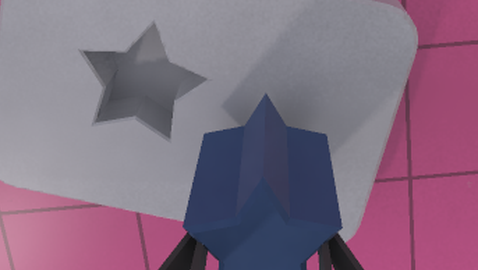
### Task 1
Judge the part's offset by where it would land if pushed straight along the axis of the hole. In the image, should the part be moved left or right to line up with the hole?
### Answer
Left
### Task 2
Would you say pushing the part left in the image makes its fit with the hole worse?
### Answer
No
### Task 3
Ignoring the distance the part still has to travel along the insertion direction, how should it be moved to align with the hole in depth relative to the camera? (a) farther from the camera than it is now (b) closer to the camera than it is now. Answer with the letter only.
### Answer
b
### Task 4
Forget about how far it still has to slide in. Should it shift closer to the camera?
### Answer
Yes
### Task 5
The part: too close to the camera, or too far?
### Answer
Too far
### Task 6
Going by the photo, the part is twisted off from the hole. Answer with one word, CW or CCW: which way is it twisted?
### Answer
CCW
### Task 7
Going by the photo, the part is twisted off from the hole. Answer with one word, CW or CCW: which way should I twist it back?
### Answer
CW
